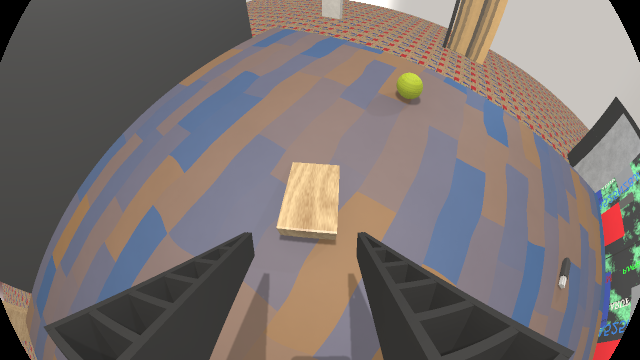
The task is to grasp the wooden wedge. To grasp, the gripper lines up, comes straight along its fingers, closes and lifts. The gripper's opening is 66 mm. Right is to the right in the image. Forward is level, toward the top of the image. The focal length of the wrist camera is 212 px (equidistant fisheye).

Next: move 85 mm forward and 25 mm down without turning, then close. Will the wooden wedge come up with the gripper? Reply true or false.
false

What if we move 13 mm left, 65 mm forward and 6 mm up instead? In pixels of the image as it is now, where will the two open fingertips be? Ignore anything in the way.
[247, 157] and [333, 155]

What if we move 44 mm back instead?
[248, 312] and [359, 314]

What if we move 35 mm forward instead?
[259, 195] and [353, 195]

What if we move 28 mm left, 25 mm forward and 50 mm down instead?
[243, 229] and [314, 231]
